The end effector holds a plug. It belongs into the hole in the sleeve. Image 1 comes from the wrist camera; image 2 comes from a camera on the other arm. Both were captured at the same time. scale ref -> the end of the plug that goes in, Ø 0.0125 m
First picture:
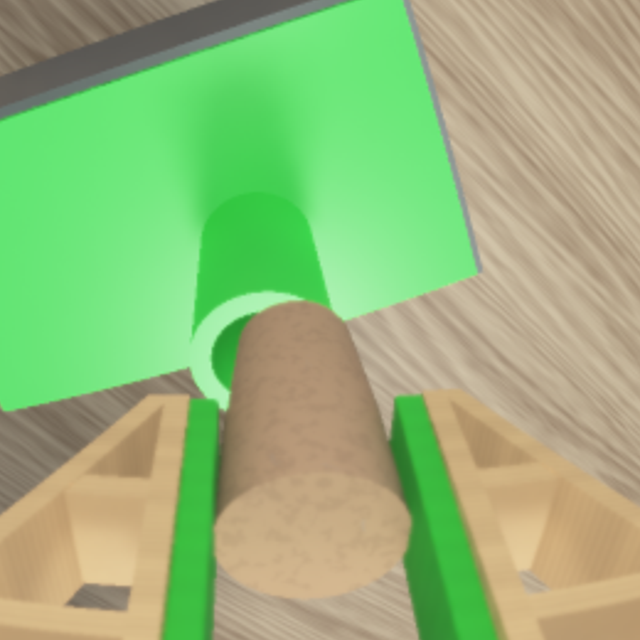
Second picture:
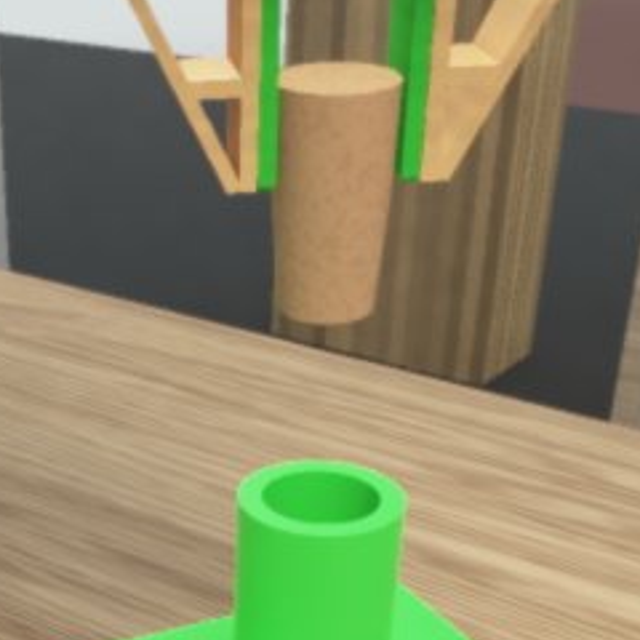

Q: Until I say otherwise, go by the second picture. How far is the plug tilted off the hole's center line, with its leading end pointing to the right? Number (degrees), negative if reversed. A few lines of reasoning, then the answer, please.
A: Leading end at (325, 305)
20 mm back along its center line: (334, 121)
If it were straight, that would be at (337, 118)
The difference has a component of 2.5 px to the left
At about 9.75 px/mm, that's 2.5 / 9.75 = 0.3 mm
Its rear end leans asin(0.3 / 20) = 1° that way, so its leading end points to the right
Final answer: +1
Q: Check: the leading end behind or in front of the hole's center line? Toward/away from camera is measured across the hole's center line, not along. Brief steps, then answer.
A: The second picture: leading end at (325, 305), hole at (321, 496)
The first picture: leading end at (295, 348), hole at (266, 358)
Let g be the gap along the axis, d the offset away from the second picture's camera, and s the offset to the right in the second picture
s ≈ -0.9 mm
In the second picture it looks 21.2 mm out along the axis: 0.9 g + 0.44 d = 21.2
In the first picture it looks -0.7 mm out along the axis: 0.53 g - 0.81 d + 0.26 s = -0.7
Solving: g = 17.6 mm, d = 12.1 mm
Final answer: Behind
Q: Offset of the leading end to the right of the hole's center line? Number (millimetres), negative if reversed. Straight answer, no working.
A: -0.9
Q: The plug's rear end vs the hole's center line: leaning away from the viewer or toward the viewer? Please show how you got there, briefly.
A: If it were straight, the plug would be seen about 71° from end-on
It's seen about 68° from end-on
Its rear end leans 71 - 68 = 3° toward the viewer, so its leading end points away from the viewer
Final answer: Toward
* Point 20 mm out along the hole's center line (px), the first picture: (274, 463)
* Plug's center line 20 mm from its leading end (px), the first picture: (309, 498)
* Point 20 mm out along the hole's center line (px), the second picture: (332, 322)
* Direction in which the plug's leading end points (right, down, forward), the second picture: [0.03, 0.83, 0.56]
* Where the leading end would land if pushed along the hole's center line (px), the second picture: (316, 450)
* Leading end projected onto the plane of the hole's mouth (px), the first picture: (283, 269)
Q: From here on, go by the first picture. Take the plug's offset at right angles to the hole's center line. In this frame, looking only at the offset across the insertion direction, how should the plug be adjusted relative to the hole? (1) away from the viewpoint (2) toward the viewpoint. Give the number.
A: 1
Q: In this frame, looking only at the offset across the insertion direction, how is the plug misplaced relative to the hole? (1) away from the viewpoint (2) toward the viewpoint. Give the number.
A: 2
